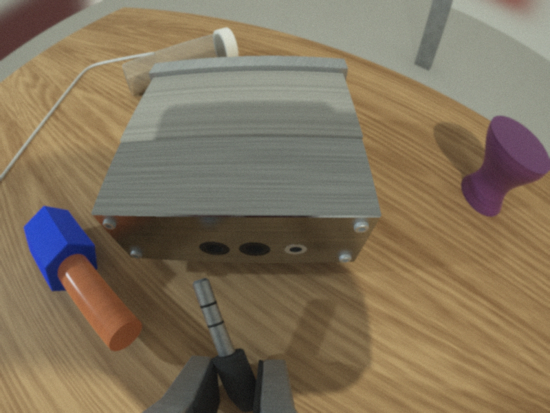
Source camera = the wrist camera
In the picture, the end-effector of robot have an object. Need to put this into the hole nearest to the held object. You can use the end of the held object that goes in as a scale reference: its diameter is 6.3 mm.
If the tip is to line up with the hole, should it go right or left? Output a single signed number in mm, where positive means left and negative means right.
-4.1
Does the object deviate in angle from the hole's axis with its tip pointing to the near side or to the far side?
near side
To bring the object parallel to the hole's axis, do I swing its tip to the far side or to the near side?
far side
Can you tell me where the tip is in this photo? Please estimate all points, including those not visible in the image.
(199, 279)
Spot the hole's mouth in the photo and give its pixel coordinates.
(214, 248)
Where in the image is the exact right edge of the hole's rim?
(223, 249)
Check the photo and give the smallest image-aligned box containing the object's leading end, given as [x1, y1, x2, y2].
[194, 277, 205, 281]
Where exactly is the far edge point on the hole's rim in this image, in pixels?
(213, 252)
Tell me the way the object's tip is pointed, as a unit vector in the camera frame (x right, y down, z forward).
[-0.33, -0.93, 0.14]
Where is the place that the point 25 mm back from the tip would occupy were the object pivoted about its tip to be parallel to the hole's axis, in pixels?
(193, 348)
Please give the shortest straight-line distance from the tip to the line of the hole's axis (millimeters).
4.2
